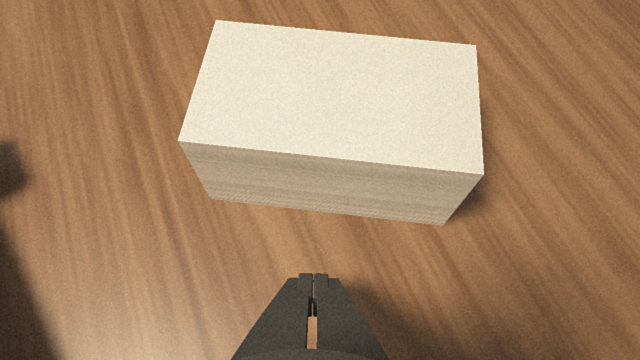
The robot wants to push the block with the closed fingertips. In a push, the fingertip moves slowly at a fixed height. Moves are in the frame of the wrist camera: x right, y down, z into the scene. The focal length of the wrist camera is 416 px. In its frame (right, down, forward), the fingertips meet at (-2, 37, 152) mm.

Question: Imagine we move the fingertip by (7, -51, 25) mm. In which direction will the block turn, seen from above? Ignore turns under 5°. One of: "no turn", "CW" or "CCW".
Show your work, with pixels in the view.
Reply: The push goes from (313, 281) to (330, 147).
In the view, it goes mostly up.
The center of mass is at (334, 127). Projected to the push's height, it's at (334, 118).
The push's line passes through the center of mass.
Pushing up, through the center of mass, slides it with almost no turn.
Answer: no turn
